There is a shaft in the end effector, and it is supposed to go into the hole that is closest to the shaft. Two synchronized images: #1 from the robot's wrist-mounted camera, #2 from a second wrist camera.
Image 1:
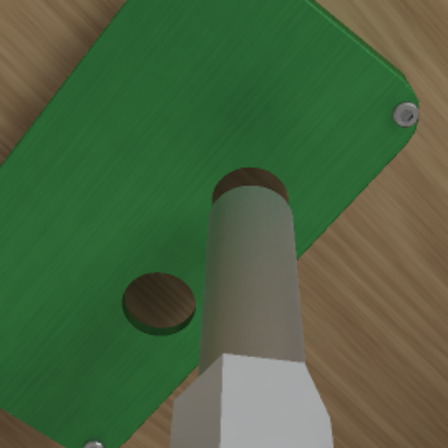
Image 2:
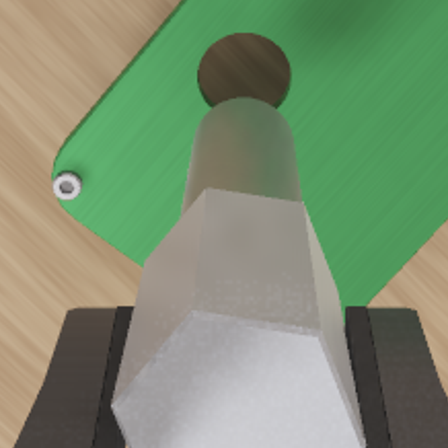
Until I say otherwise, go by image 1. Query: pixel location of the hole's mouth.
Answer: [250, 202]
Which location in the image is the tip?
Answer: [250, 221]
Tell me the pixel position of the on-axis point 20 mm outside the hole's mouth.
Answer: [249, 243]
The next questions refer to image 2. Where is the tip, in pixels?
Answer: [243, 147]
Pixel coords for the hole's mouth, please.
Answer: [244, 77]
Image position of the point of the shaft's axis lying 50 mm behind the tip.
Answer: [241, 269]
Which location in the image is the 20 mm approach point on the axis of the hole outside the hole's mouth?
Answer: [244, 119]
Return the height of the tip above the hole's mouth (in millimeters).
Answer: 20.0 mm
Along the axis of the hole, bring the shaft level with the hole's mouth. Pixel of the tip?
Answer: [243, 102]
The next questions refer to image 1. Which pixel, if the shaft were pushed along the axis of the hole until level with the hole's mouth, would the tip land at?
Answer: [250, 182]
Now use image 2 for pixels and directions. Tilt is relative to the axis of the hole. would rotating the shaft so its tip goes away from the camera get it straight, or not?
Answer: no
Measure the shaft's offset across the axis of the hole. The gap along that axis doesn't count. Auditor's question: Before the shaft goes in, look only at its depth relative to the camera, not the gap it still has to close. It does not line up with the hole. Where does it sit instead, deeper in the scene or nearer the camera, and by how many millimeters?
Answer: Deeper in the scene, 5.1 mm
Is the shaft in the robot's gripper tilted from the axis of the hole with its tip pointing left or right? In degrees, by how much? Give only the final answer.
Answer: Right, 0.4°
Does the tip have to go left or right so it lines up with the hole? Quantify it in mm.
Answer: Right, 0.2 mm
